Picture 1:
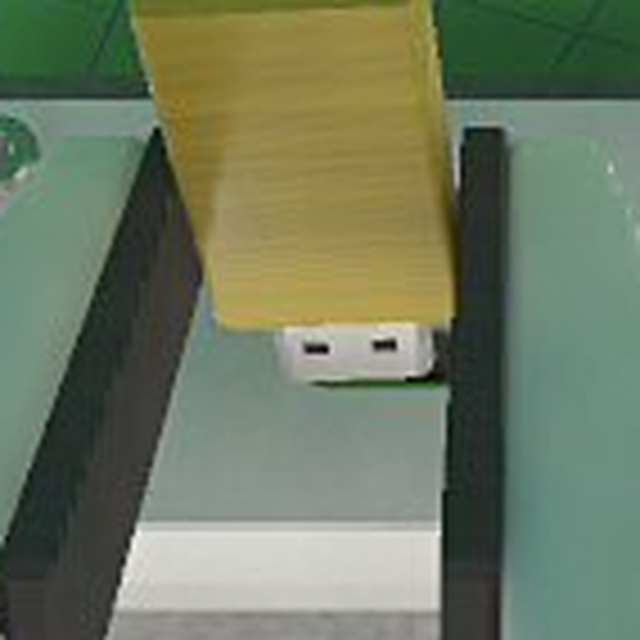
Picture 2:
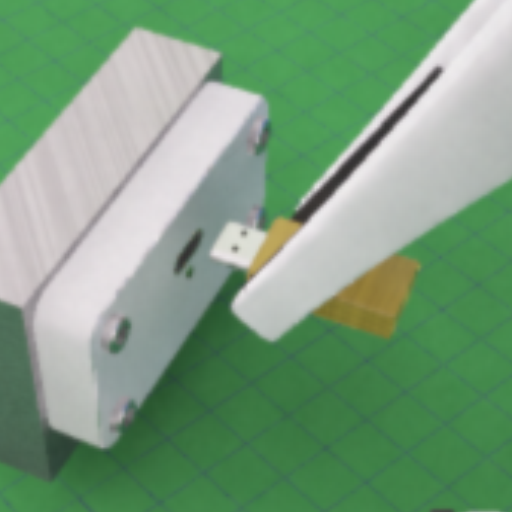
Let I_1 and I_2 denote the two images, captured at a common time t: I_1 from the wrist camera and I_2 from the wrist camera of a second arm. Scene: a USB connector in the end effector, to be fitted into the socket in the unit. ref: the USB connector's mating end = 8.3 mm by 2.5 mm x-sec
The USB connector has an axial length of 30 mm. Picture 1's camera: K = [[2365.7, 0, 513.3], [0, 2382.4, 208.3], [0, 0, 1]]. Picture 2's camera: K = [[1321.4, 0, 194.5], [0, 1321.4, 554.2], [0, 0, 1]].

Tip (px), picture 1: (358, 363)
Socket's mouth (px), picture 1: (385, 358)
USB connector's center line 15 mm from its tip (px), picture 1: (321, 187)
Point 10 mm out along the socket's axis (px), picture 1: (377, 257)
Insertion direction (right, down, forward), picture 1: [0.00, 0.59, 0.81]
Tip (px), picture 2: (219, 240)
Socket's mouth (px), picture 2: (188, 251)
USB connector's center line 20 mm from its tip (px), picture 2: (340, 279)
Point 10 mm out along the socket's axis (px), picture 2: (245, 271)
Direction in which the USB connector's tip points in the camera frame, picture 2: [-0.92, -0.34, 0.18]
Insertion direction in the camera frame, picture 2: [-0.89, -0.37, 0.26]
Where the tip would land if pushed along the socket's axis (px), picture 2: (191, 230)
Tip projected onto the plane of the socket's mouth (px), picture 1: (363, 410)

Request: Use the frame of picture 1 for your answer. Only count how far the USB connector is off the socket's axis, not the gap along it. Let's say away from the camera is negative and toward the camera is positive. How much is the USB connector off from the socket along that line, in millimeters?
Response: +3 mm

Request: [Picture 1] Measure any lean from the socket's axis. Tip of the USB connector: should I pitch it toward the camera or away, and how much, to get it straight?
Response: Away, 3°

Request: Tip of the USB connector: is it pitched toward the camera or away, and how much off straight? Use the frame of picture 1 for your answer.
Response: Toward, 3°

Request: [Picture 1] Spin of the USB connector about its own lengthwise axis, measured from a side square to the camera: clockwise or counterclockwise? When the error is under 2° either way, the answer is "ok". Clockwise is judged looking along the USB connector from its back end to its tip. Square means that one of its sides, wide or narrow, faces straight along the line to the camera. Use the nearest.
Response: Clockwise

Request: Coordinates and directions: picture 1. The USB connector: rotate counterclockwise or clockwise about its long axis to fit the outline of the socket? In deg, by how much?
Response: 0°

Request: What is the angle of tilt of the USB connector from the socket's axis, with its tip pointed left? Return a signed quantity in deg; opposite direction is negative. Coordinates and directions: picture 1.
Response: -4

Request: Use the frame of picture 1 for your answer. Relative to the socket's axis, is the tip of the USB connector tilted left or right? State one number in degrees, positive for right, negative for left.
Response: 4

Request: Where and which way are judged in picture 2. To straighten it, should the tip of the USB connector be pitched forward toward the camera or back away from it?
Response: The tip should be pitched back away from the camera.
